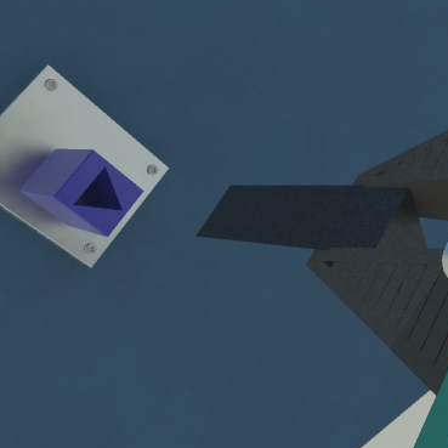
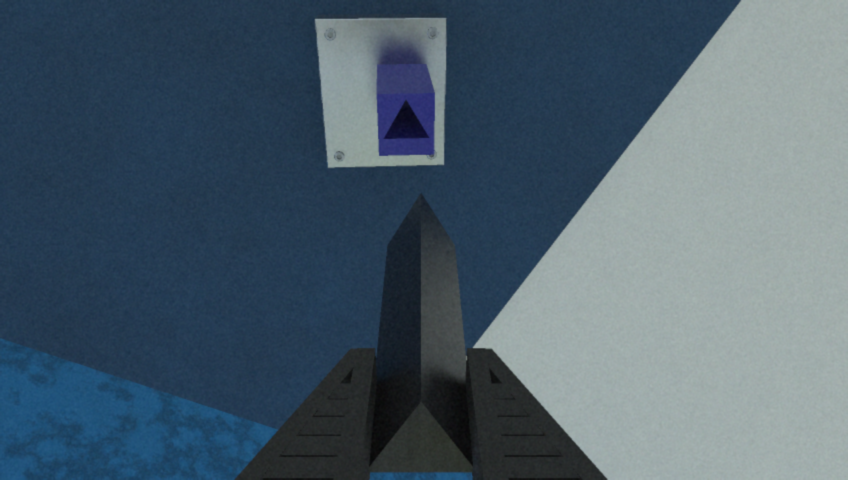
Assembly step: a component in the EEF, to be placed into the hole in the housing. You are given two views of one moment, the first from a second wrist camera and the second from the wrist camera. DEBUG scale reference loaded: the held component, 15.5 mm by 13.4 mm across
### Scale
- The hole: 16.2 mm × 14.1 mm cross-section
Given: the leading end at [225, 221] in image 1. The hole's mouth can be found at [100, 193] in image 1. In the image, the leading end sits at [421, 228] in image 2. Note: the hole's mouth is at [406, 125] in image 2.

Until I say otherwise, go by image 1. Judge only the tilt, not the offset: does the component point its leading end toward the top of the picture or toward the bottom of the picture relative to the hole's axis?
Down

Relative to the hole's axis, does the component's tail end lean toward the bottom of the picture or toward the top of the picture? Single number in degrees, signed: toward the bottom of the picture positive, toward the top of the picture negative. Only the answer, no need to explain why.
-3

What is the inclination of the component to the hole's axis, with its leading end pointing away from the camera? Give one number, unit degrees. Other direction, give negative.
-2

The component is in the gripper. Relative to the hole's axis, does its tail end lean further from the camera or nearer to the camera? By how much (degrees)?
Further, 2°

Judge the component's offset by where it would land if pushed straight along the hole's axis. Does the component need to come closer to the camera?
Yes.

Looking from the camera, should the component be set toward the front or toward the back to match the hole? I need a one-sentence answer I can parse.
It should be set toward the front.

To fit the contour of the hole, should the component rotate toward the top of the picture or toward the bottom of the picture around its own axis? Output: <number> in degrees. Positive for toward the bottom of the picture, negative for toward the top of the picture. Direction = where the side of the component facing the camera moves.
0

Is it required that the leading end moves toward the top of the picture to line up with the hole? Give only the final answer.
Yes

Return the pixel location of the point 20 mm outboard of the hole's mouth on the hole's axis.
[123, 197]

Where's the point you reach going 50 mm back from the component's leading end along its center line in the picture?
[363, 230]

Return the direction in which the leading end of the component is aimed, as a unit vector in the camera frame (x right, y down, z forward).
[-0.69, 0.00, 0.72]

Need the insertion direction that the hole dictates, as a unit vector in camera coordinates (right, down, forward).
[-0.66, -0.05, 0.75]

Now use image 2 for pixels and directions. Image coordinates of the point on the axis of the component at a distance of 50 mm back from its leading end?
[421, 389]

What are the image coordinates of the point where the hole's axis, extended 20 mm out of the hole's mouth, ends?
[408, 146]

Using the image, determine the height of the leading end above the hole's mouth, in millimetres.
79.4 mm

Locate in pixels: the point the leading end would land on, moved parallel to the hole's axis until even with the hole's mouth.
[406, 115]

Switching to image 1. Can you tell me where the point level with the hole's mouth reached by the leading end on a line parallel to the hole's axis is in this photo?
[108, 200]

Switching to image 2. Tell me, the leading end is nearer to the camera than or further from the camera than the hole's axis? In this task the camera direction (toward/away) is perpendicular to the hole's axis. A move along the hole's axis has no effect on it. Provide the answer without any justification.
Nearer

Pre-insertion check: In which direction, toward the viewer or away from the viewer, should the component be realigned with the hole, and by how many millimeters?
Away from the viewer, 3.5 mm
